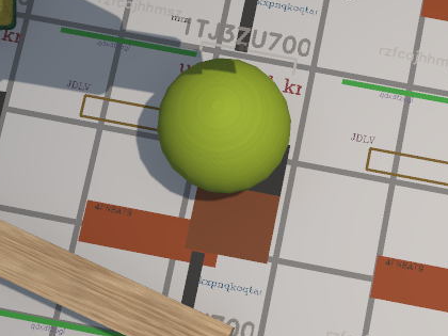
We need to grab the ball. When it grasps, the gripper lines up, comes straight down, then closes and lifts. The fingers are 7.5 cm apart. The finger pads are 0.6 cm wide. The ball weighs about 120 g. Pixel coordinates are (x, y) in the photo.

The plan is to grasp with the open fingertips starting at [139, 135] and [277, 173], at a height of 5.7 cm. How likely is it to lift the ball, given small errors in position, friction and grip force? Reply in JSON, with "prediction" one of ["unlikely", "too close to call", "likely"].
{"prediction": "unlikely"}
